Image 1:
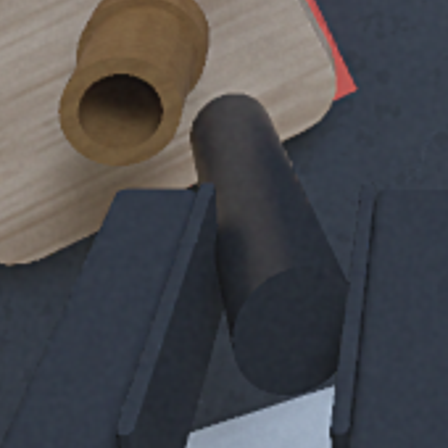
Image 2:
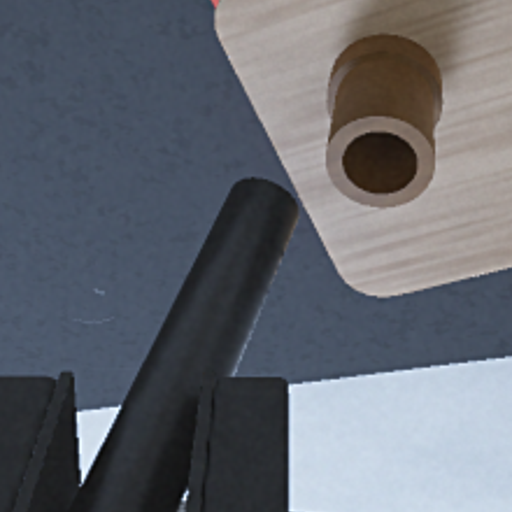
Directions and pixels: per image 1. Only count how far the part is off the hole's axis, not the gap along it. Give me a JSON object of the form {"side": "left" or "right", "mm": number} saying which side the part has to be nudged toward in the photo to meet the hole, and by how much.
{"side": "left", "mm": 20}

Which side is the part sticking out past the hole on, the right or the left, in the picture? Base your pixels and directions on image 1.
right

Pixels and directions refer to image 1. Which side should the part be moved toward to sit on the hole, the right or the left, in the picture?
left

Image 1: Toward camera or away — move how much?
8 mm away from the camera.

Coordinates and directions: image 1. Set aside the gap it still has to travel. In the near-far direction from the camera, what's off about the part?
It's too near the camera.

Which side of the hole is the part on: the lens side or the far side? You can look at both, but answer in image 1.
the lens side

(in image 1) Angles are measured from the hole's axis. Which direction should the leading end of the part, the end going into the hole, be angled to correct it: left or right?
right

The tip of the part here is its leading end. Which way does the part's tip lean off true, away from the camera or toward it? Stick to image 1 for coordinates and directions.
Away

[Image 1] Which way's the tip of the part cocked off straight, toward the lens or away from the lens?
Away

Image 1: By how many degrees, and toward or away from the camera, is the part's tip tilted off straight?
13 degrees, away from the camera.
